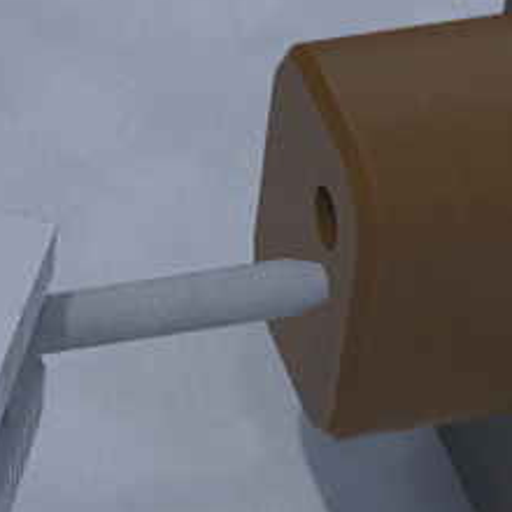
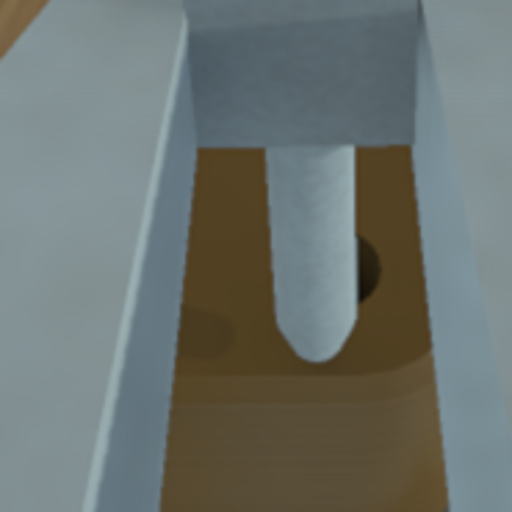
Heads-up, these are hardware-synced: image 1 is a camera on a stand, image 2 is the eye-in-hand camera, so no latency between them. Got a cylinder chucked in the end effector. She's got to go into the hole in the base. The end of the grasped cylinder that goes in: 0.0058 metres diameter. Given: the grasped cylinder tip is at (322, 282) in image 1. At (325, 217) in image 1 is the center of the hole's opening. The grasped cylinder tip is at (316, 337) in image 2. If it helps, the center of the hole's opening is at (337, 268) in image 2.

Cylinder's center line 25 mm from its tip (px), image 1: (77, 319)
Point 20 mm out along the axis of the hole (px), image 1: (134, 247)
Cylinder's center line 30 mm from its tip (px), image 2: (307, 90)
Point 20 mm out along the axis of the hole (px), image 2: (336, 117)
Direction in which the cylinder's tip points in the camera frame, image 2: [0.02, 0.73, 0.69]
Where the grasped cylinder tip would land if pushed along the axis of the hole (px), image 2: (317, 355)
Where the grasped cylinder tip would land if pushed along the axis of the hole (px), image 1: (346, 278)

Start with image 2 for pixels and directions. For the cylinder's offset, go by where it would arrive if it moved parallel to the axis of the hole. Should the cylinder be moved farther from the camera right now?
Yes

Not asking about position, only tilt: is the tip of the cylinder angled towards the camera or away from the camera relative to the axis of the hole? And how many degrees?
Towards, 1°

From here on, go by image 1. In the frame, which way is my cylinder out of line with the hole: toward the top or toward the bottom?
bottom

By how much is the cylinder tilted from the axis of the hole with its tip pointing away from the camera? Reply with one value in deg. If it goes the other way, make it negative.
-1
